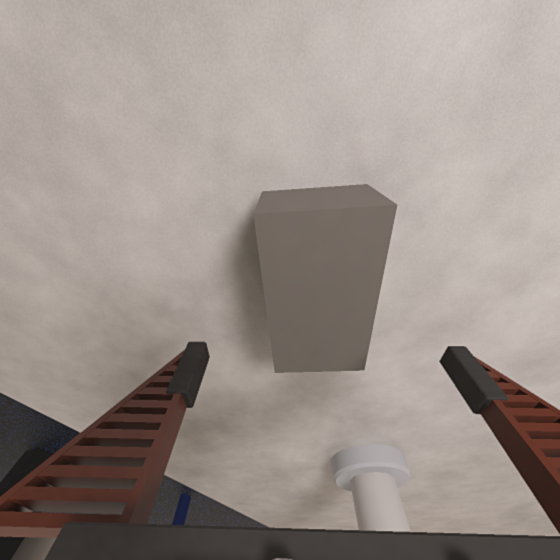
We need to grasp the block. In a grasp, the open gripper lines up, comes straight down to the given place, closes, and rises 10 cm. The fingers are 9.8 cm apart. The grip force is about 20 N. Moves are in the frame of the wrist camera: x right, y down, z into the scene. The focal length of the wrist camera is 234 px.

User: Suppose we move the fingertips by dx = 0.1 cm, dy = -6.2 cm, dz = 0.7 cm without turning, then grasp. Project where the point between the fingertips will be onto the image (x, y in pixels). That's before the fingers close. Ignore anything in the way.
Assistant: [324, 208]

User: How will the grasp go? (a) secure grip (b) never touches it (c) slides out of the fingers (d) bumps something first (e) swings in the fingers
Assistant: a

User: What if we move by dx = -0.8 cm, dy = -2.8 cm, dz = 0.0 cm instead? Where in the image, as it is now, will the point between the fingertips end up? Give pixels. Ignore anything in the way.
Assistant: [305, 285]
